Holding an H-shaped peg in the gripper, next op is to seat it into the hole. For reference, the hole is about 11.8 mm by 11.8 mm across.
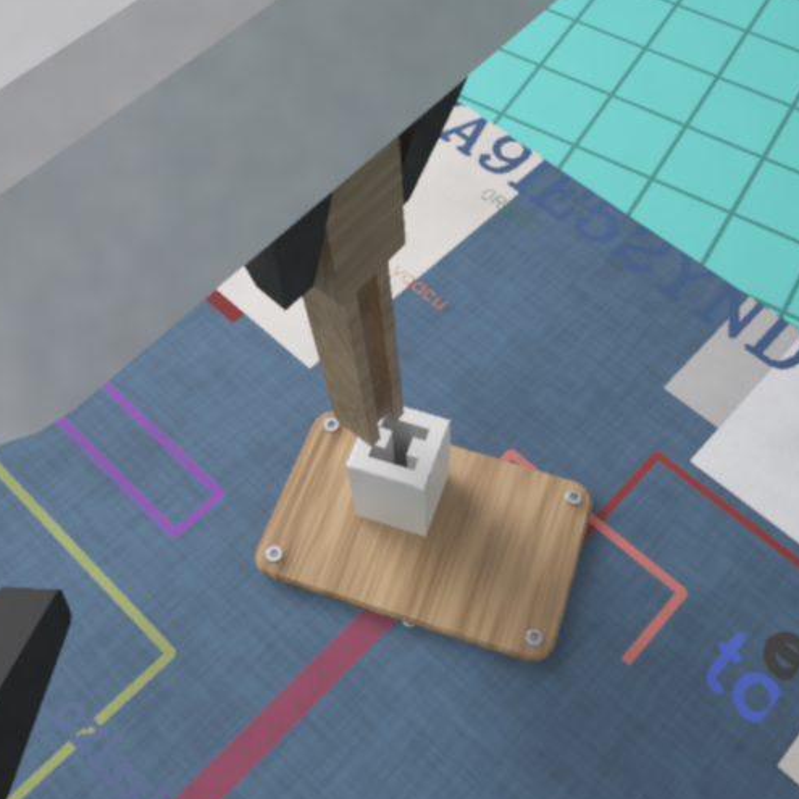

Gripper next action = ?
Tilt the H-shaped peg's rear end 3° away from the viewer, pivoting on its tip. Roll it 21° anticlockwise, as seen from its rear end. Move the H-shaped peg 6 mm to the right and 3 mm toward the viewer. Then slide it straight in.
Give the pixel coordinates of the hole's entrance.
[399, 442]
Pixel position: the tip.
[370, 417]
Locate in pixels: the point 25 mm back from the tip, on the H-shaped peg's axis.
[360, 365]
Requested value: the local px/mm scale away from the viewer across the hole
3.7
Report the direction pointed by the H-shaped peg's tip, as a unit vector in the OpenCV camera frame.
[-0.01, 0.41, 0.91]
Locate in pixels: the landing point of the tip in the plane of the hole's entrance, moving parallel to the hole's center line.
[372, 433]
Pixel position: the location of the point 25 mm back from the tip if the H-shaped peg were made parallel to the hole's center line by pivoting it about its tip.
[362, 359]
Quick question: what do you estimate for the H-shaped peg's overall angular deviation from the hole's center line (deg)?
3
